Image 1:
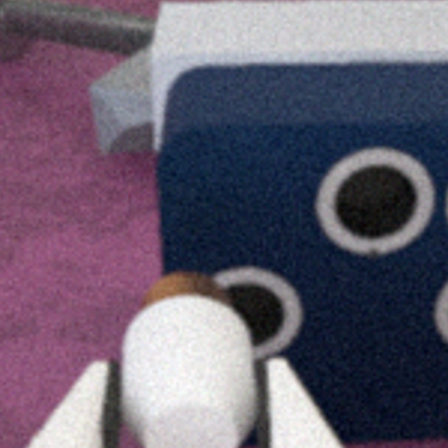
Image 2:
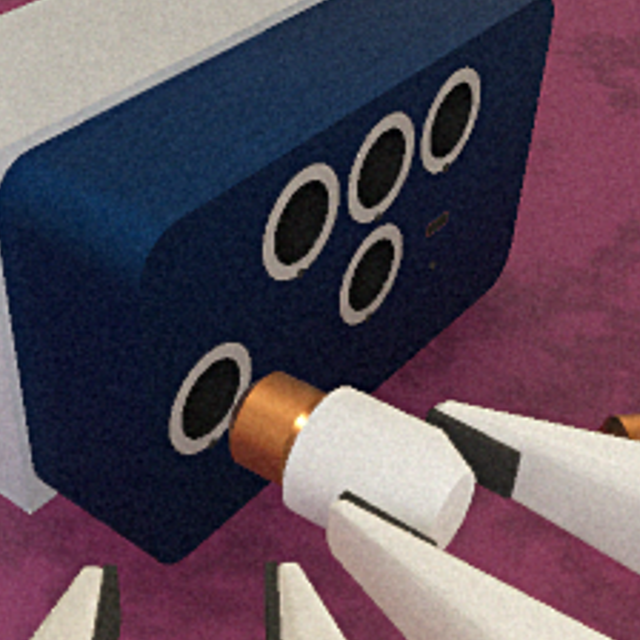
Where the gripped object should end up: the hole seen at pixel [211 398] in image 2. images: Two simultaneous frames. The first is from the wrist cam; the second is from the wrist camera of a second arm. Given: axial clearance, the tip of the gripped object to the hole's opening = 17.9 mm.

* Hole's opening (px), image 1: (245, 315)
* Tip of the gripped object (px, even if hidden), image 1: (185, 304)
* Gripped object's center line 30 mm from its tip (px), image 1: (189, 410)
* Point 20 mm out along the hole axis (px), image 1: (247, 375)
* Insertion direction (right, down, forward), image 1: [-0.01, -0.44, 0.90]
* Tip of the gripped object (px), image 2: (249, 412)
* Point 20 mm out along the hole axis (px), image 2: (298, 448)
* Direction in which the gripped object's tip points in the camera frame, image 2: [-0.80, -0.38, 0.46]
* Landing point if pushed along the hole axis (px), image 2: (167, 365)
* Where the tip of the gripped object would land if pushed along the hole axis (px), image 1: (188, 253)
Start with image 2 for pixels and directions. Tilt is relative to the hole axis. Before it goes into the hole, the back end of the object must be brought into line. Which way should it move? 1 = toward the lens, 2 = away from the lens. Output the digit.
1
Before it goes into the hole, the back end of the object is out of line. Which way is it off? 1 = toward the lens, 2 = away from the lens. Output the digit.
2
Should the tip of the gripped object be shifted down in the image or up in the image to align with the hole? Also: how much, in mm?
Down, 1.3 mm
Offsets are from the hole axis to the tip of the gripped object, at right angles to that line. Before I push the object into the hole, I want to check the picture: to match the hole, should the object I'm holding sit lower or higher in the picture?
lower
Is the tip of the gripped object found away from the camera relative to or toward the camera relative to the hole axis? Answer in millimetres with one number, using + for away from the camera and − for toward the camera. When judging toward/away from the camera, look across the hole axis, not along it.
-18.6
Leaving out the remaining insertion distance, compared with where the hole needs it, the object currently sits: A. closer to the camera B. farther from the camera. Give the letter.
A
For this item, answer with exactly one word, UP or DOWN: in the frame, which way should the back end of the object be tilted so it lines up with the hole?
DOWN
